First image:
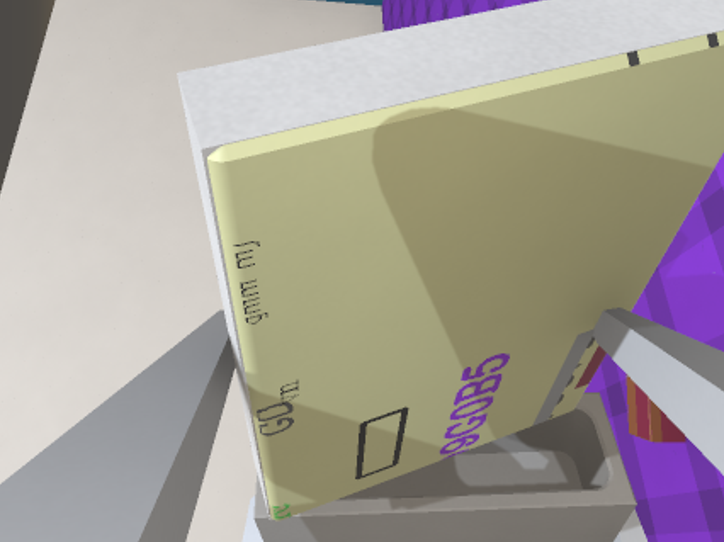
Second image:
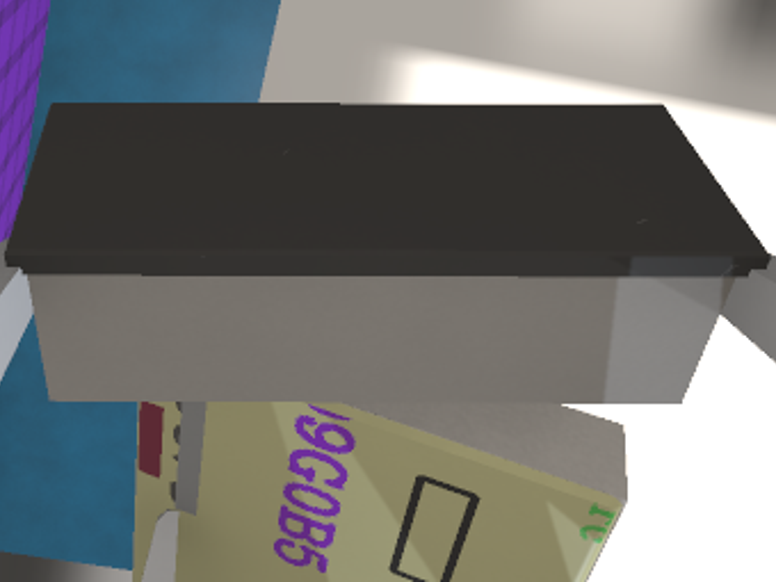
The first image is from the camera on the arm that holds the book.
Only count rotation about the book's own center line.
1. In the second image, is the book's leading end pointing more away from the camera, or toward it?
toward
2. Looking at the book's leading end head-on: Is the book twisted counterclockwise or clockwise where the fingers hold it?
clockwise
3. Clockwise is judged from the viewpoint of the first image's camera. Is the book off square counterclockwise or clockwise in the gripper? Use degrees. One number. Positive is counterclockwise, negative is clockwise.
19
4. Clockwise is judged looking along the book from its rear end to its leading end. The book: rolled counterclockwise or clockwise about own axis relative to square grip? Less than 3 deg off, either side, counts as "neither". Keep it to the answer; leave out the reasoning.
counterclockwise
